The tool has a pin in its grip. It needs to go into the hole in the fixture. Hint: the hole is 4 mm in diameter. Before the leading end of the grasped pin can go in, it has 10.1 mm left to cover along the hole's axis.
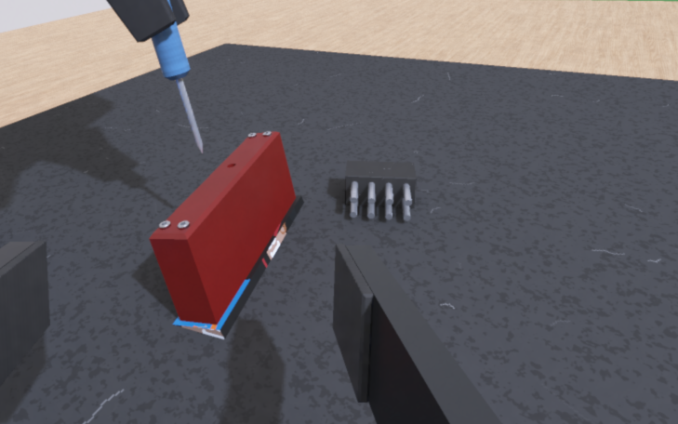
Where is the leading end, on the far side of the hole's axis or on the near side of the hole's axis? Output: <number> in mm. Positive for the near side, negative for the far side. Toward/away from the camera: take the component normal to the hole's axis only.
+2.7

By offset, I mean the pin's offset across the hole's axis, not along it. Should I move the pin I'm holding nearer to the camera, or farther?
I should move it farther.

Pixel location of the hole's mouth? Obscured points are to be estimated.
(231, 165)

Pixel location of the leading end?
(202, 153)

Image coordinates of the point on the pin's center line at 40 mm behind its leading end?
(172, 60)

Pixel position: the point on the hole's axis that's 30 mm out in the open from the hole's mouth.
(212, 99)

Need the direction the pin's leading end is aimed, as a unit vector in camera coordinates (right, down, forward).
[0.25, 0.91, 0.34]

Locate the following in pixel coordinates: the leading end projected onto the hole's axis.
(225, 144)

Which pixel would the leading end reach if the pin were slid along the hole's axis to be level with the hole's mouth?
(209, 174)

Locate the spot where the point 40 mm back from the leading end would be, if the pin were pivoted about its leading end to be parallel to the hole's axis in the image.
(172, 60)
